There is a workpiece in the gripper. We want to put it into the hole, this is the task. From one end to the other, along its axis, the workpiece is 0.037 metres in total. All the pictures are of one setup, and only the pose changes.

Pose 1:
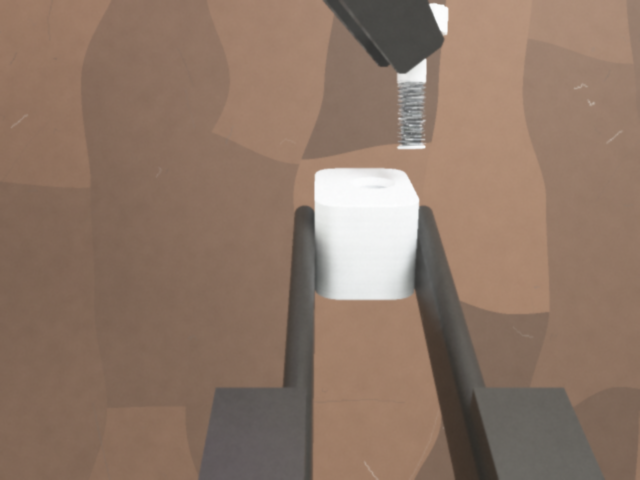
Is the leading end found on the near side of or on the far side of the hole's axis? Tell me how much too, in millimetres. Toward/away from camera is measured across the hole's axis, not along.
Far side, 4.7 mm
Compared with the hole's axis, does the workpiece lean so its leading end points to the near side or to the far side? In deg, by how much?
Near side, 12 deg
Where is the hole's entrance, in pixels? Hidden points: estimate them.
[372, 183]
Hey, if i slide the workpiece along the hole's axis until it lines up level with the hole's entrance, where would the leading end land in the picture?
[409, 179]
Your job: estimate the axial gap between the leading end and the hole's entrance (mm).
9.1 mm

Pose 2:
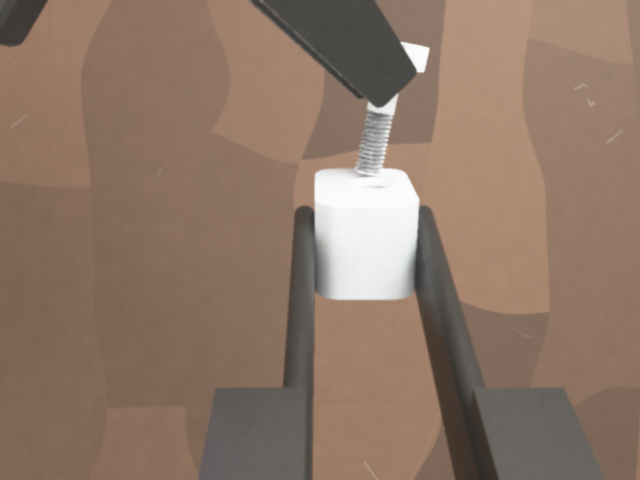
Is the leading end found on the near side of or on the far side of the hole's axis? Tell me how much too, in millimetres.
Far side, 9.7 mm
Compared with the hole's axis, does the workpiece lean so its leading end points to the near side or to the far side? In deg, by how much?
Near side, 2 deg
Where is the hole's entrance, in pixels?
[372, 183]
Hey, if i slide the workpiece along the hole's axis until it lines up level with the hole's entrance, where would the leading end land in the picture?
[367, 174]
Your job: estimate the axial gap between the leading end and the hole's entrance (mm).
0.8 mm

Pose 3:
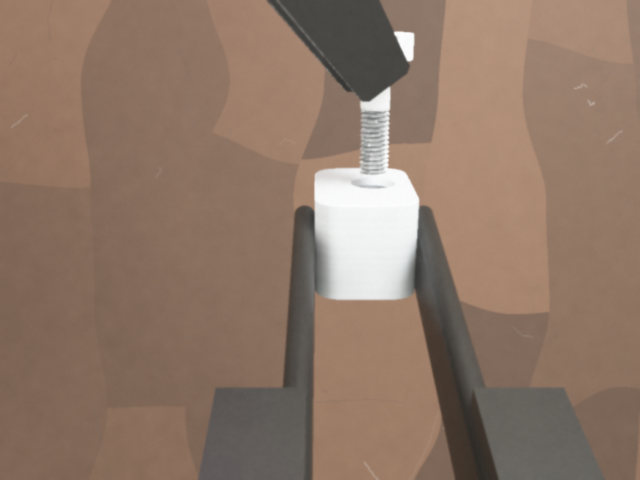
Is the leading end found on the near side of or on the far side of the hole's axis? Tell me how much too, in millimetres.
Near side, 0.5 mm
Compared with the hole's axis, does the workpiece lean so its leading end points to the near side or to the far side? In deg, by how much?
0 deg
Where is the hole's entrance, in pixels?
[372, 183]
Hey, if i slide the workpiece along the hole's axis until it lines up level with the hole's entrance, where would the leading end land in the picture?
[373, 183]
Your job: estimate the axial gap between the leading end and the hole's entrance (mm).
2.7 mm

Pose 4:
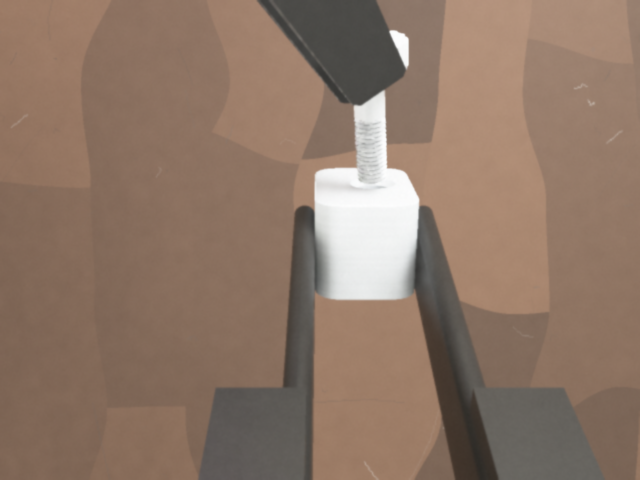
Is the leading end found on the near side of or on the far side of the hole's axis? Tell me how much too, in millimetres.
Near side, 7.0 mm
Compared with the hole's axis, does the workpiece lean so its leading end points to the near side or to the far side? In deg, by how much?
Far side, 14 deg
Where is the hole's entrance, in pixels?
[372, 183]
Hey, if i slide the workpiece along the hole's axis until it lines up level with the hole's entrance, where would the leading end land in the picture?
[371, 189]
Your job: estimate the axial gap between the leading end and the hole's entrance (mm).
2.9 mm

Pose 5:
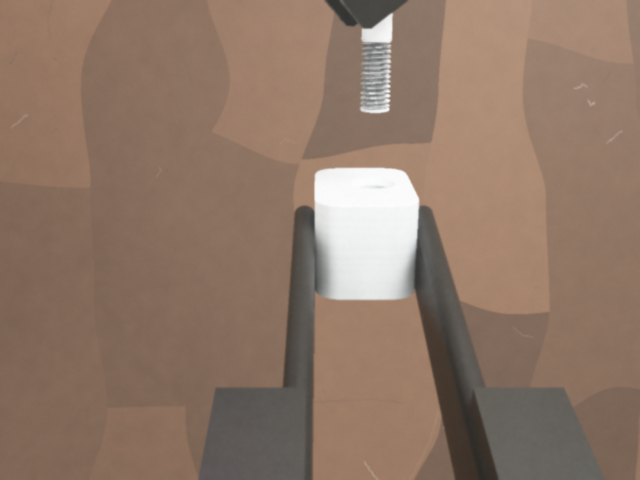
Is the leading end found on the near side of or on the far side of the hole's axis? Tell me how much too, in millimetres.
0.0 mm
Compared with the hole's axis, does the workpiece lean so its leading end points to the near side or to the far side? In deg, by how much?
0 deg
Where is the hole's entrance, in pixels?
[372, 183]
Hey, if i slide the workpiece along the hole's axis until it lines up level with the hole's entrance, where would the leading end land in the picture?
[372, 183]
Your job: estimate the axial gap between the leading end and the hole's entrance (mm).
20.2 mm

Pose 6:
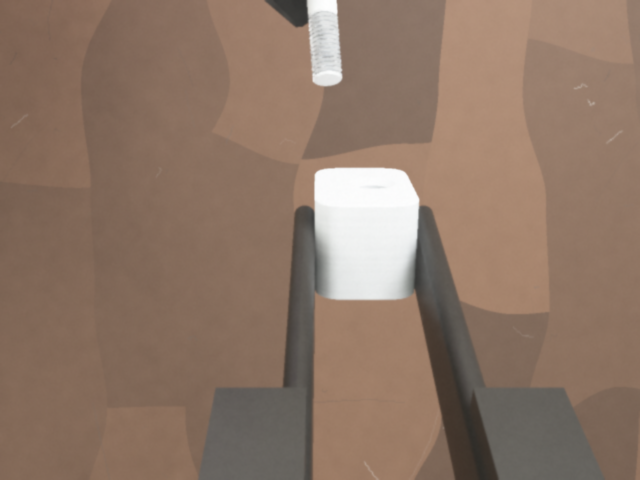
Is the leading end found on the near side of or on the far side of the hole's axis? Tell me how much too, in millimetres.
Near side, 1.7 mm
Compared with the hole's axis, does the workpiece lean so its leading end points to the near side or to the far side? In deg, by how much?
Near side, 31 deg
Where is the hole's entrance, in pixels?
[372, 183]
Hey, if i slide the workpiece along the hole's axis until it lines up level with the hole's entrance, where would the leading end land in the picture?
[327, 184]
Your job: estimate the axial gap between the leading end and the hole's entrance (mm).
28.4 mm
